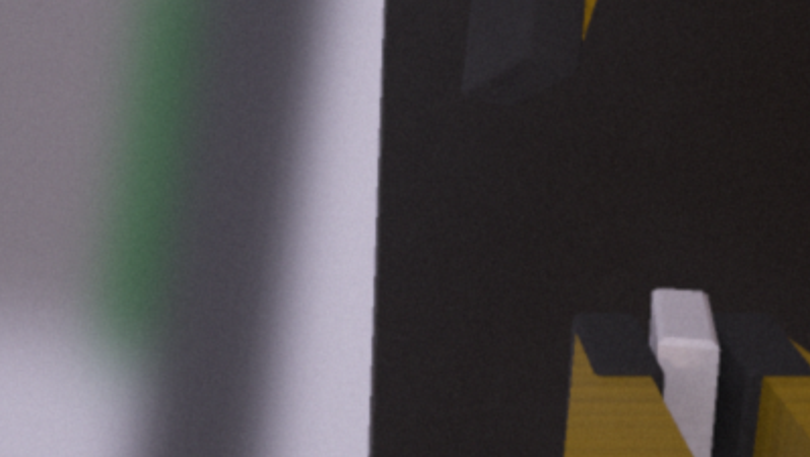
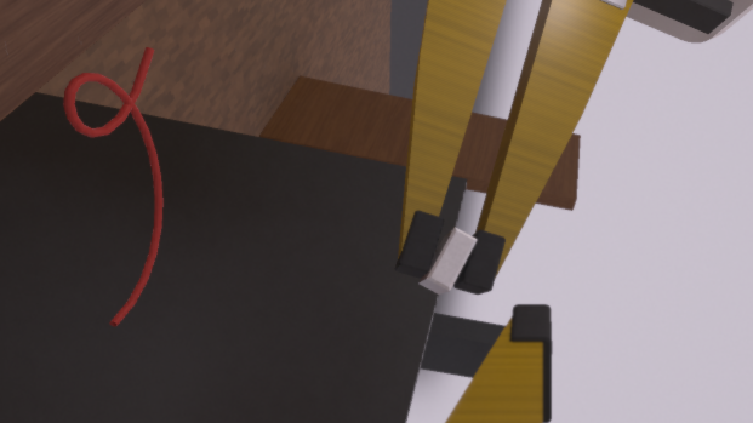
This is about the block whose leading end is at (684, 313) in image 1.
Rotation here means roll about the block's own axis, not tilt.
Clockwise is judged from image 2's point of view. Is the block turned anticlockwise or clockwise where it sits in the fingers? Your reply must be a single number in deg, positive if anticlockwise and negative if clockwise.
-12
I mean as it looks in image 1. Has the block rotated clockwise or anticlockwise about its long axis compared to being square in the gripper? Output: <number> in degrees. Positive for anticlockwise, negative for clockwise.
-12
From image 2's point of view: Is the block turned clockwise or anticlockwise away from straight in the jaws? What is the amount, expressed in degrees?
12 deg clockwise
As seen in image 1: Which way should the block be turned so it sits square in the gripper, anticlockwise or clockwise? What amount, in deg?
12 deg anticlockwise
